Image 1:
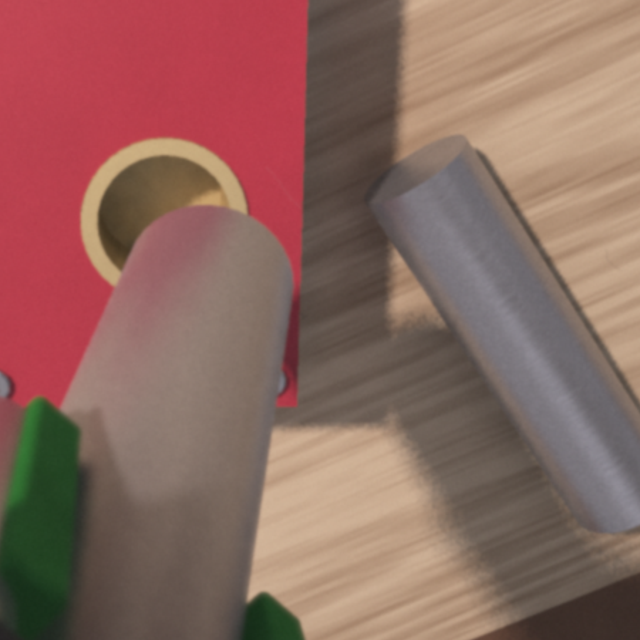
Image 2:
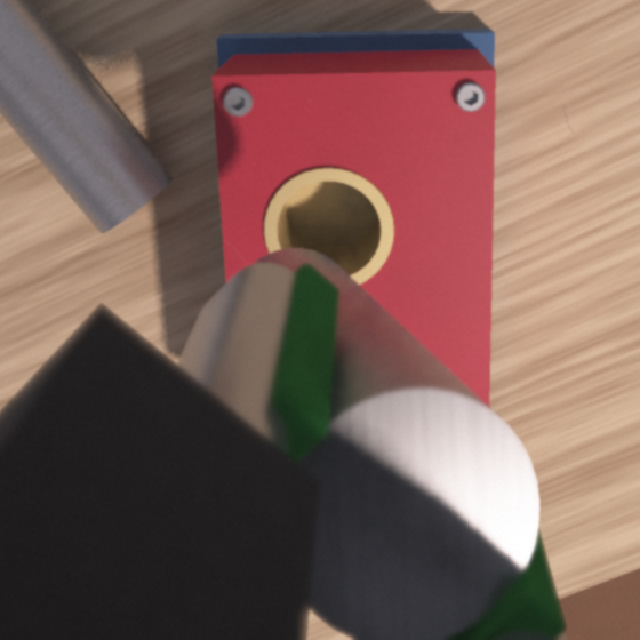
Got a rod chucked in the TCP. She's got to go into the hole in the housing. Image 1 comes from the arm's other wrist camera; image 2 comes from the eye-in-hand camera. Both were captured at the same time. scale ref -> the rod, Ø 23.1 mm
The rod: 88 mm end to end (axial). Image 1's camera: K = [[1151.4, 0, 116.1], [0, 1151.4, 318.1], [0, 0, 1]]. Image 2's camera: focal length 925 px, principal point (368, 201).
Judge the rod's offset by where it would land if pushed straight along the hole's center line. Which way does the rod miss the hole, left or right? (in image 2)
left
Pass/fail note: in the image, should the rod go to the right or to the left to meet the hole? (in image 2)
To the right
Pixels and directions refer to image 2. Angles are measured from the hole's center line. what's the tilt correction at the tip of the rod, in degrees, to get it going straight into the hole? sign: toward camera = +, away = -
+13.3°
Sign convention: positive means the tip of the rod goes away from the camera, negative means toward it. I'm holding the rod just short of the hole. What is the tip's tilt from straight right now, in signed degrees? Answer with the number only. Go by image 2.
13.3
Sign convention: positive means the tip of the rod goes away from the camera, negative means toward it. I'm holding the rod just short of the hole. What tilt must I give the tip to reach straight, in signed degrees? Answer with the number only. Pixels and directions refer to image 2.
-13.3
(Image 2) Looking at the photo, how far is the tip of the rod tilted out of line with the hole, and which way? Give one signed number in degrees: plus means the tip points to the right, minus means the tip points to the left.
-9.3°
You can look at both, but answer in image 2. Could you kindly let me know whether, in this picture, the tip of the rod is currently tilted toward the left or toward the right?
The tip is tilted toward the left.
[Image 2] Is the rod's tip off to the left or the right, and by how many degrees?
The left, 9.3°
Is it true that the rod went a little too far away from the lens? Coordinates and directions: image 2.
Yes
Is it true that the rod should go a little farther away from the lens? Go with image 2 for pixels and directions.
No
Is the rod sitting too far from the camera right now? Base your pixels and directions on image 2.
Yes
